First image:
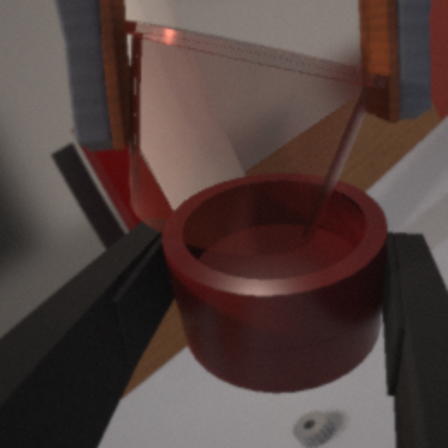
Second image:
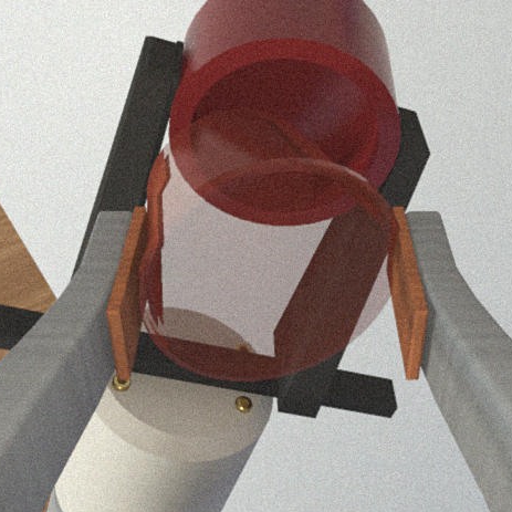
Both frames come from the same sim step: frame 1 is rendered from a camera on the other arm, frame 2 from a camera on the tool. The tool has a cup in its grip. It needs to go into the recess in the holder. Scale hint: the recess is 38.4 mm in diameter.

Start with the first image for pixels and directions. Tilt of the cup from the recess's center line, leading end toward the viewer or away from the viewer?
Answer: toward

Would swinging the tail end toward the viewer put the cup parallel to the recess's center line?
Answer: yes

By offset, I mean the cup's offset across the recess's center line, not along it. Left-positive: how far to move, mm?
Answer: -10 mm

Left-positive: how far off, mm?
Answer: 10 mm

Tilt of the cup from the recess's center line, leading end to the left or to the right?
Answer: left

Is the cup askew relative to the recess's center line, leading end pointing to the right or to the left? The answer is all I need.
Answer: left

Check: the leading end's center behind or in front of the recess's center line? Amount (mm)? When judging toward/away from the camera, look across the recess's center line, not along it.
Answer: in front, 7 mm
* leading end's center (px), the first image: [223, 212]
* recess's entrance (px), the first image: [274, 222]
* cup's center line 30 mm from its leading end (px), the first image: [255, 52]
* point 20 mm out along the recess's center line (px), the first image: [267, 132]
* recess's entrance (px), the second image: [284, 142]
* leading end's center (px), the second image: [233, 188]
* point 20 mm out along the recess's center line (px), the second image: [283, 208]
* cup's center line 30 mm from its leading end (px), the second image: [273, 278]
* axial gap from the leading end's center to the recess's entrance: 7 mm
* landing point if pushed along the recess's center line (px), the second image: [235, 165]
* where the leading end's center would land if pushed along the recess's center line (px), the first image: [228, 244]

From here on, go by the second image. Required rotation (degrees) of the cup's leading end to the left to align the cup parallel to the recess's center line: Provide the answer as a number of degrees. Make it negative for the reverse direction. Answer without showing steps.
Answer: -16

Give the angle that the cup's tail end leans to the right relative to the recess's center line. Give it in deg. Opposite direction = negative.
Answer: 16
